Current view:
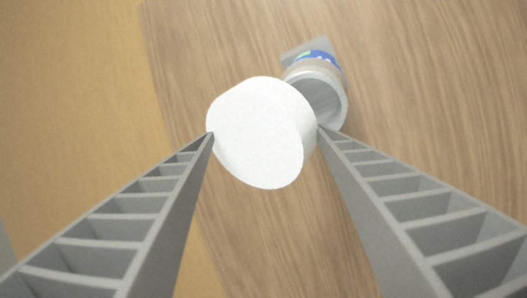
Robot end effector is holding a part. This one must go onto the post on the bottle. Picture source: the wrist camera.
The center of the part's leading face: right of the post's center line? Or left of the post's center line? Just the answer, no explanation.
Left
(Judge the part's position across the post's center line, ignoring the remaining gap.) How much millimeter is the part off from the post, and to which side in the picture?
15 mm to the left
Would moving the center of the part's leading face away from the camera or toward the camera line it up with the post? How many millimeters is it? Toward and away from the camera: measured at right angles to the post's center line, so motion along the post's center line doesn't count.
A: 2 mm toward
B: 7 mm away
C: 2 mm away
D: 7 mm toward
D
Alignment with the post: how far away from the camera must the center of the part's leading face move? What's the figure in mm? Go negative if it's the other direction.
-7
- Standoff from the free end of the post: 22 mm
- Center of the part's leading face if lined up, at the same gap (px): (308, 122)
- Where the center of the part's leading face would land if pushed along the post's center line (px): (277, 110)
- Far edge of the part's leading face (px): (261, 161)
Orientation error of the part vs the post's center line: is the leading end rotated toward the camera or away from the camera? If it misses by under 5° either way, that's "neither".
Toward
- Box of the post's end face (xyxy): [274, 72, 346, 142]
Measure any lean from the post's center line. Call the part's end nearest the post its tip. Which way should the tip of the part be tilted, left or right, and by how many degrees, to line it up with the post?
Left, 14 degrees
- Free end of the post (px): (310, 108)
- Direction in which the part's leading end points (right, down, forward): [0.47, -0.50, 0.73]
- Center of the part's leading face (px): (270, 124)
